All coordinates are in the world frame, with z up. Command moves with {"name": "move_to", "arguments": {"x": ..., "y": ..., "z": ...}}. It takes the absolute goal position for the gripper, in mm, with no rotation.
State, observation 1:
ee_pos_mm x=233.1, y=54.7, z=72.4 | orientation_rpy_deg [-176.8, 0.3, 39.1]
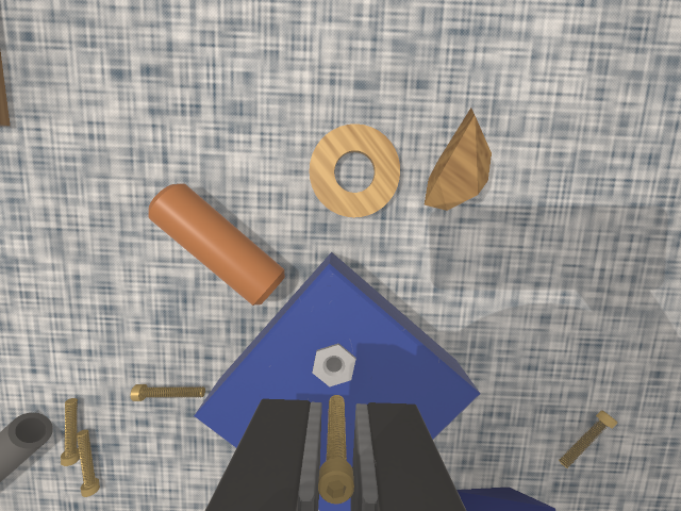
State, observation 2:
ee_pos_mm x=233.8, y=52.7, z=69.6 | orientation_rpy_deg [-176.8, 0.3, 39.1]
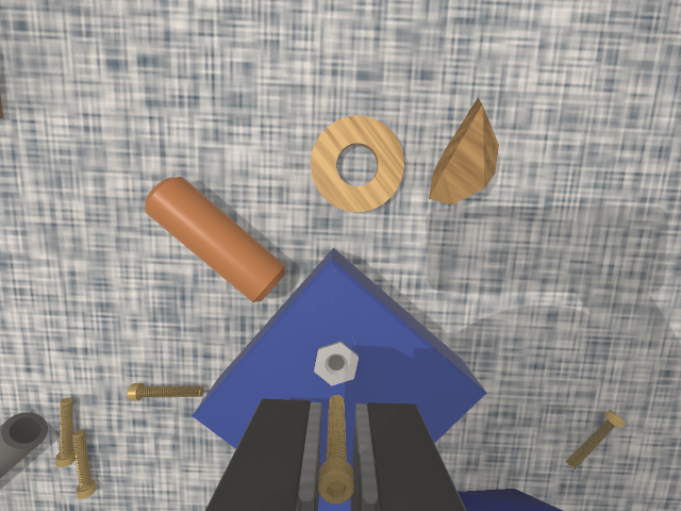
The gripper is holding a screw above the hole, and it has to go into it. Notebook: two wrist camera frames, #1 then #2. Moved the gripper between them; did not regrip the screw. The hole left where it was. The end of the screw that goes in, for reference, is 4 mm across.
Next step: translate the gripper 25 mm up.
{"name": "move_to", "arguments": {"x": 233.8, "y": 52.7, "z": 94.6}}
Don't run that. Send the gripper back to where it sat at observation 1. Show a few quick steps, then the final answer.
Now at x=233.8, y=52.7, z=69.6
Move by x=-0.7, y=2.0, z=2.8
x: 233.8 - 0.7 = 233.1
y: 52.7 + 2.0 = 54.7
z: 69.6 + 2.8 = 72.4
=> {"name": "move_to", "arguments": {"x": 233.1, "y": 54.7, "z": 72.4}}
